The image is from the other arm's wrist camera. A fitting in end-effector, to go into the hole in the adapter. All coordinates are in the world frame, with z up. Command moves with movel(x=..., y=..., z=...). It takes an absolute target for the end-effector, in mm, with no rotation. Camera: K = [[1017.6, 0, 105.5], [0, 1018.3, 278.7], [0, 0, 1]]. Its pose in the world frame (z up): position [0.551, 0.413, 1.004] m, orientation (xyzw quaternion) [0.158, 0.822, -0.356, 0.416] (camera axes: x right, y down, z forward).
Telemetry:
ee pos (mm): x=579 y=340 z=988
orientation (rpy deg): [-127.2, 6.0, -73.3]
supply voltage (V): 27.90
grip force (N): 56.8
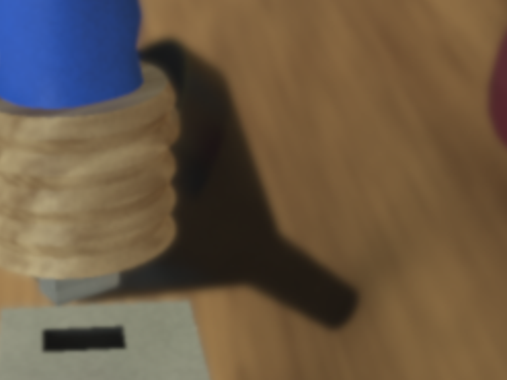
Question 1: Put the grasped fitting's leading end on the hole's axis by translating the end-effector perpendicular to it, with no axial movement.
movel(x=579, y=340, z=988)
